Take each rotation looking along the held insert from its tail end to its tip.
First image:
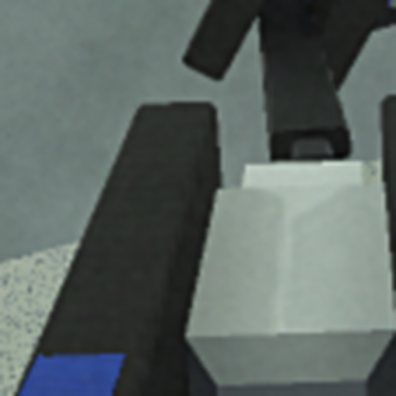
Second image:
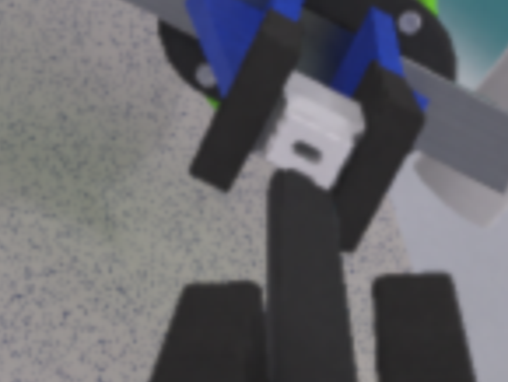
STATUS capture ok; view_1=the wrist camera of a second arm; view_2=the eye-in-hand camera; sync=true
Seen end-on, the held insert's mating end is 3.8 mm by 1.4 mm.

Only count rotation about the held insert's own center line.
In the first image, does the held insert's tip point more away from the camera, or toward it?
toward

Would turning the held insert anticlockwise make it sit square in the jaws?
yes
